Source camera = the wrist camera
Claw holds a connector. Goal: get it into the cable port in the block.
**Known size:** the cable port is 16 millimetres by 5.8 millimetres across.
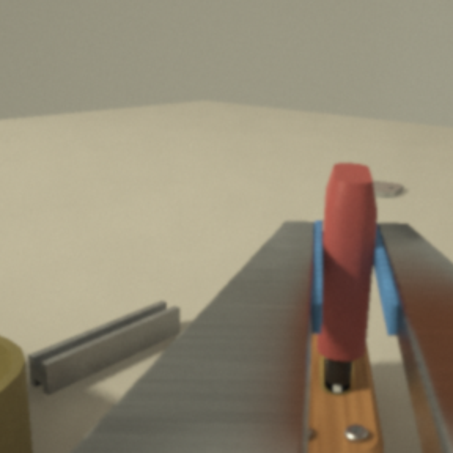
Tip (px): (337, 366)
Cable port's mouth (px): (336, 373)
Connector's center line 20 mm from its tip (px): (344, 283)
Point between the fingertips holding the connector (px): (345, 232)
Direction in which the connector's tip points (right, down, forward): [-0.06, 0.97, 0.23]
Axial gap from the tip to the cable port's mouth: 0.20 cm
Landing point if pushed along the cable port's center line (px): (337, 374)
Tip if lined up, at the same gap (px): (337, 364)

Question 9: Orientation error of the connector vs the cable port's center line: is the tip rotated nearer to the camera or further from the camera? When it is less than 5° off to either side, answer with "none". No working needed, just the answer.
none

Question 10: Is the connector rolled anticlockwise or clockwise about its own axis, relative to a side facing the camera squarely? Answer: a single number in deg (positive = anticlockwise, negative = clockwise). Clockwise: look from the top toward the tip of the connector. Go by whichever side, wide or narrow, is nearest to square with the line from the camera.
+3.7

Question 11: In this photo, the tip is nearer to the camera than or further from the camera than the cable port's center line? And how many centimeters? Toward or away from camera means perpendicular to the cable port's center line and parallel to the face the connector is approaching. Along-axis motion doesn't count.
Nearer, 0.06 cm

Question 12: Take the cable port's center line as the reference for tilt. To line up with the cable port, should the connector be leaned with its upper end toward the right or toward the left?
Its upper end should be leaned toward the left.

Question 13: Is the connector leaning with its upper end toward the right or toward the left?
Its upper end is leaning toward the right.
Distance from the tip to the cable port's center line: 0.06 cm
